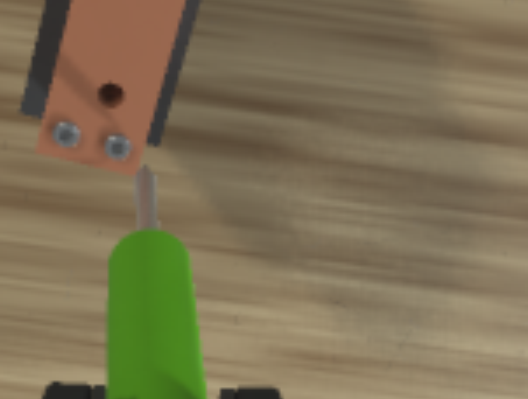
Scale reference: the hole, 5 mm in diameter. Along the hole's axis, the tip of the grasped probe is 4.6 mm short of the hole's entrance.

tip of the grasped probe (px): (144, 165)
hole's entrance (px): (110, 95)
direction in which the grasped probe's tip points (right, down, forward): [-0.01, -0.32, 0.95]
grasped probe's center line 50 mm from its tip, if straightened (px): (135, 328)
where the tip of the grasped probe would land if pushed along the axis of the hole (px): (144, 154)
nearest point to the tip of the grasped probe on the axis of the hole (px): (109, 105)

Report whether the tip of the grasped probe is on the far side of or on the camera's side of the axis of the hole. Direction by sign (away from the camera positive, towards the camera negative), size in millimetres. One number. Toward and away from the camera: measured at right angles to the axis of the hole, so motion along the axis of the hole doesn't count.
11.1

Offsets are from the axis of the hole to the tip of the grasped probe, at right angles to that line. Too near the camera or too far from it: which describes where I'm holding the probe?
Too far from it.

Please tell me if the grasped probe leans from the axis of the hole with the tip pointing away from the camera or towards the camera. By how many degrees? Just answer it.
away, 2°

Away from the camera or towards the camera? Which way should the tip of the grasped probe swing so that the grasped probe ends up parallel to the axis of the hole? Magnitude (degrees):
towards, 2°

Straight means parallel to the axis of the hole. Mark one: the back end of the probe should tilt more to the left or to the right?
left

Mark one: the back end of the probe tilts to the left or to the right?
right
